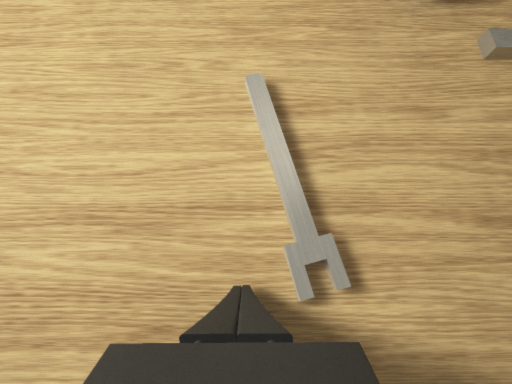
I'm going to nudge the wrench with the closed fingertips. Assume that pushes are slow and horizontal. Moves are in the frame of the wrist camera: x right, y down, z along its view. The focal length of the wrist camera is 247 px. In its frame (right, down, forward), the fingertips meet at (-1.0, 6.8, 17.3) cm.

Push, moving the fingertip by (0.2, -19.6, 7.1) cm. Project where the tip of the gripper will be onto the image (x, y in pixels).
(248, 62)

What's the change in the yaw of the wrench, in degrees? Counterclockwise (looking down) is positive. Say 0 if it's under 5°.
0
